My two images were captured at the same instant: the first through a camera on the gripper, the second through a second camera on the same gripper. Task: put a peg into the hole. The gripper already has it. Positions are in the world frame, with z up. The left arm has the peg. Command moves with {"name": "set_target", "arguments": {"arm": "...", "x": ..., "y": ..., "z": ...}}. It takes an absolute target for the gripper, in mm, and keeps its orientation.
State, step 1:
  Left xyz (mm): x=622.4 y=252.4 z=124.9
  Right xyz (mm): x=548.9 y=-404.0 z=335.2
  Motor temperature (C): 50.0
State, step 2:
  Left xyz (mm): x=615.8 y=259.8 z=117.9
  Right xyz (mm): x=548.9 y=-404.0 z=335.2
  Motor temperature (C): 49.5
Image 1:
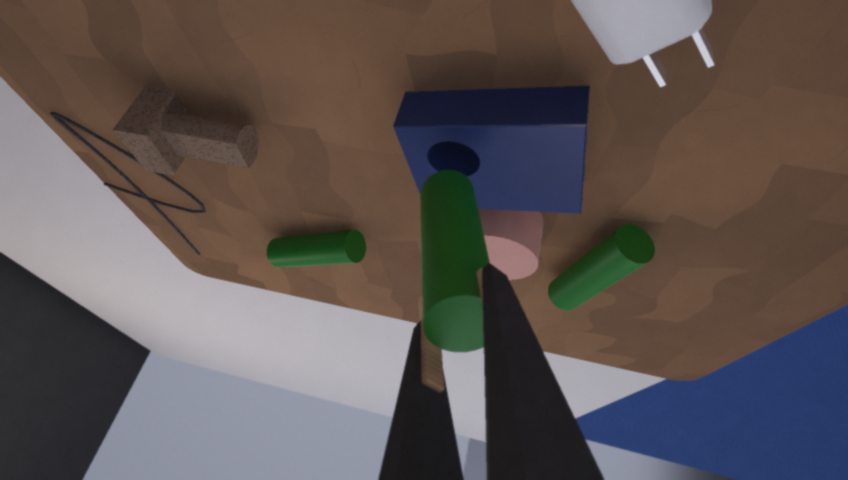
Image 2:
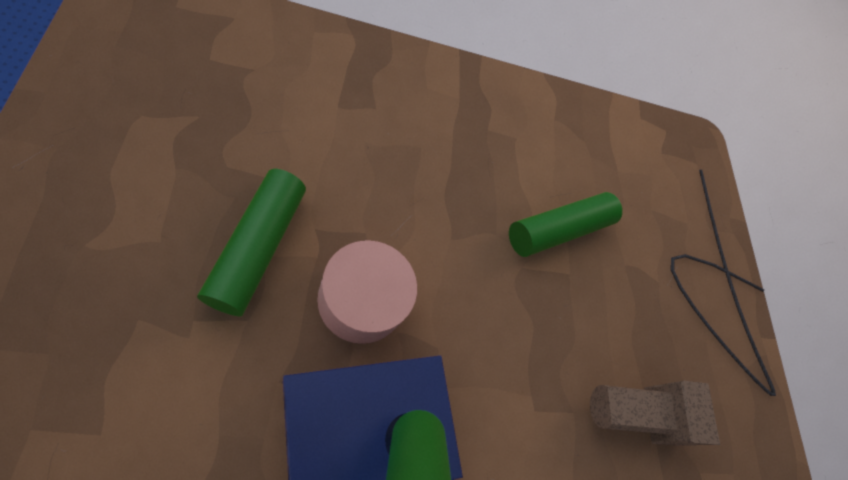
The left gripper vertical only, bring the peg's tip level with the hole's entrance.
{"name": "set_target", "arguments": {"arm": "left", "x": 615.8, "y": 259.8, "z": 101.6}}
